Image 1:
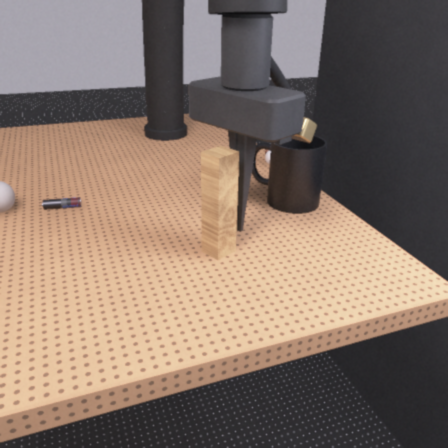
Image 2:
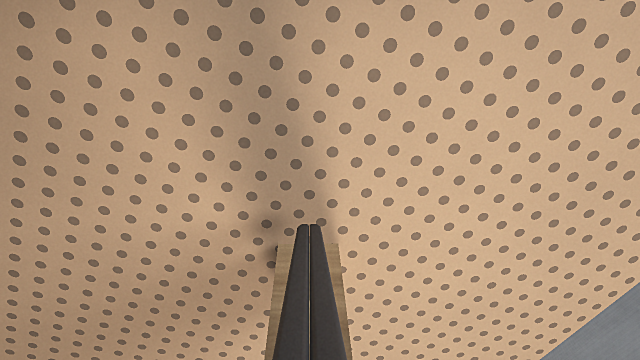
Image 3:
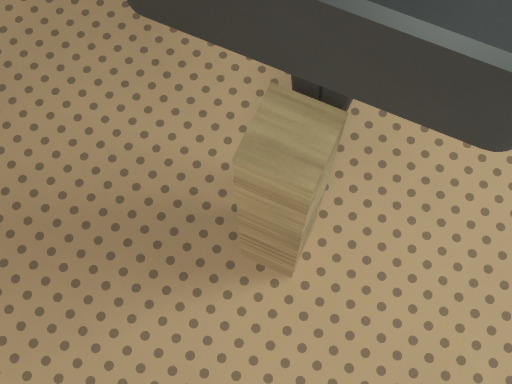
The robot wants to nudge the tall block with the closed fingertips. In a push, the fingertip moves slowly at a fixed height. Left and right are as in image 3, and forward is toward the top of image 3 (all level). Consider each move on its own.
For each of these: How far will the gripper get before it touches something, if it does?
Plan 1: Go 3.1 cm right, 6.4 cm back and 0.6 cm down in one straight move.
About 1.6 cm
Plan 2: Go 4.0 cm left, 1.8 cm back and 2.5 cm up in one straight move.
About 1.8 cm
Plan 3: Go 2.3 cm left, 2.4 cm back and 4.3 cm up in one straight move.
About 2.0 cm
